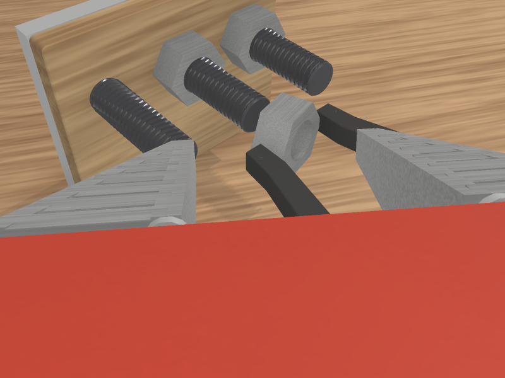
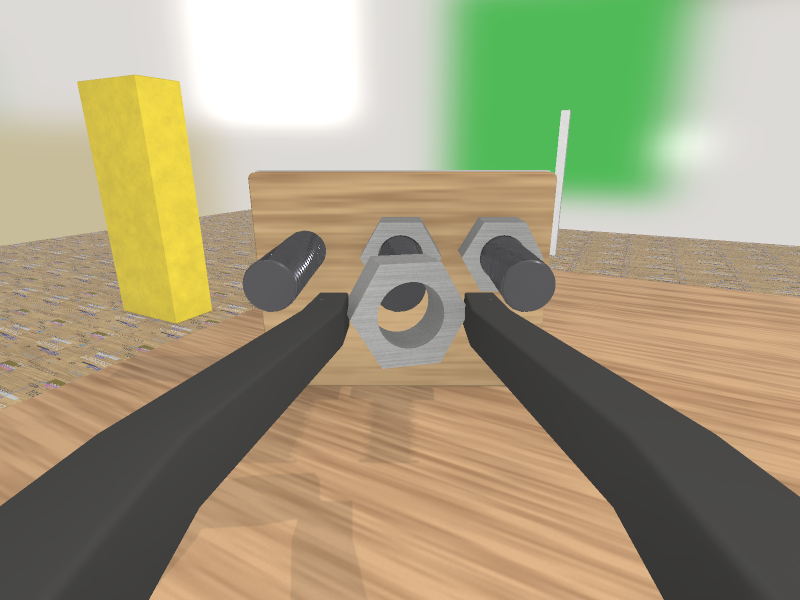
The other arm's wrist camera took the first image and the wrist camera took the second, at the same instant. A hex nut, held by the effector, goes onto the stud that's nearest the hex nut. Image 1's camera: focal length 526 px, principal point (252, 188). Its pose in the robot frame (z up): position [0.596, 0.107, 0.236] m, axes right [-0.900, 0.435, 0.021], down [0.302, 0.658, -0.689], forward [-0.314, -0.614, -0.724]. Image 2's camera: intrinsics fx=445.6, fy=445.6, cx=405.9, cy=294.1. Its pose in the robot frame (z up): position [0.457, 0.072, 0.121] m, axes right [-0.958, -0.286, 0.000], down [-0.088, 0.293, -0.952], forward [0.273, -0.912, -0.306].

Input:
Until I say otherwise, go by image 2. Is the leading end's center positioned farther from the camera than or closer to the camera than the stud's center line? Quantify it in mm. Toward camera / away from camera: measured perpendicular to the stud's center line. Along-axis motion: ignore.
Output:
Farther, 2.3 mm

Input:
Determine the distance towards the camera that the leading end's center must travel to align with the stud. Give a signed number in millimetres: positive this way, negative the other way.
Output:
2.3

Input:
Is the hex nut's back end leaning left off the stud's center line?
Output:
No

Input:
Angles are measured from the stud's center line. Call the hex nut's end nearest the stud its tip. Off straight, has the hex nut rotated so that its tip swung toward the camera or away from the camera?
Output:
Away from the camera

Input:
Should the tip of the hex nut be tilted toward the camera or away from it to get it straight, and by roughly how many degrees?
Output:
Toward the camera, 5°
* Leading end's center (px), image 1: (271, 129)
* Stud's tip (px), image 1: (257, 115)
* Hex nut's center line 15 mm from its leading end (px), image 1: (298, 139)
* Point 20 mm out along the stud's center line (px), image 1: (286, 136)
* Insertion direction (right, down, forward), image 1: [-0.67, -0.54, 0.50]
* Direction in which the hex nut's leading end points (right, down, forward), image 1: [-0.83, -0.36, 0.42]
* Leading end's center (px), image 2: (398, 302)
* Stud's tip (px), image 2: (399, 286)
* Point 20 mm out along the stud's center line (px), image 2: (398, 305)
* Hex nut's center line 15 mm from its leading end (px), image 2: (409, 314)
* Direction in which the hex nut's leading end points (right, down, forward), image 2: [-0.24, -0.23, 0.94]
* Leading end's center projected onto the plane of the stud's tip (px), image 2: (399, 293)
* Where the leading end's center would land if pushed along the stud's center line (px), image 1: (257, 119)
